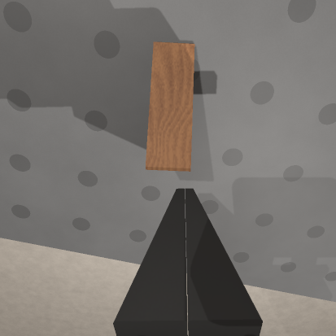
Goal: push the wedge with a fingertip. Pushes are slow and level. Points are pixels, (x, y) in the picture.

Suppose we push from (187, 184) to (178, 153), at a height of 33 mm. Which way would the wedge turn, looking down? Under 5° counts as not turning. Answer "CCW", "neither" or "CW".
neither

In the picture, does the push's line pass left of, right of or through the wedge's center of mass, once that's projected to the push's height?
Through it

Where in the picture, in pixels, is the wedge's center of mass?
(171, 114)
